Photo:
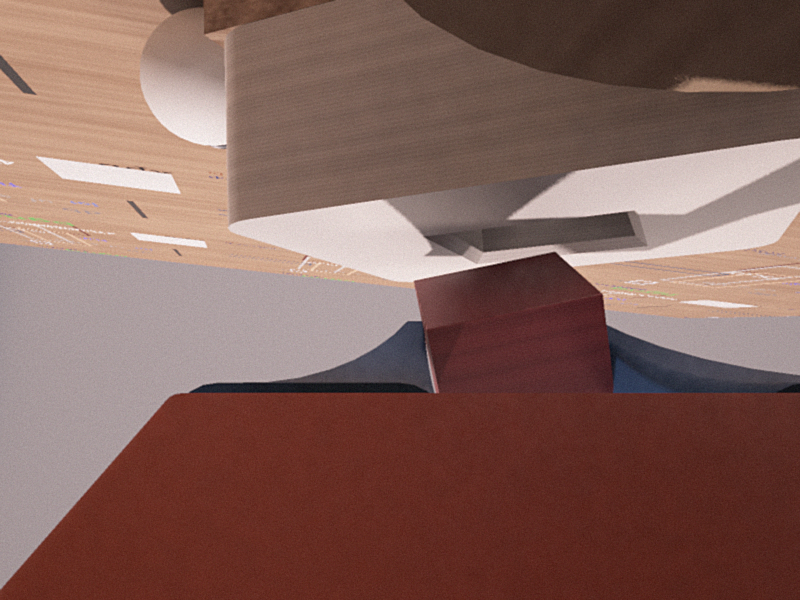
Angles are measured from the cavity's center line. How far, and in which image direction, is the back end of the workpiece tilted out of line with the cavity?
4.4° to the right
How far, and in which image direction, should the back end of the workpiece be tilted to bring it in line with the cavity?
4.4° to the left
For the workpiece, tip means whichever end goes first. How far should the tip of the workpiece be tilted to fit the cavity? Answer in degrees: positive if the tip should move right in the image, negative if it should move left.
+4.4°
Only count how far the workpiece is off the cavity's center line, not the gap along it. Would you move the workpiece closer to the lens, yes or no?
No
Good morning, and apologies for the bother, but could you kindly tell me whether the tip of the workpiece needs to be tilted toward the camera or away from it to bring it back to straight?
Away
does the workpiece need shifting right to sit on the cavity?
yes
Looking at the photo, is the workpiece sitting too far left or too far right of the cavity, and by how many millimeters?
Too far left, 8.6 mm
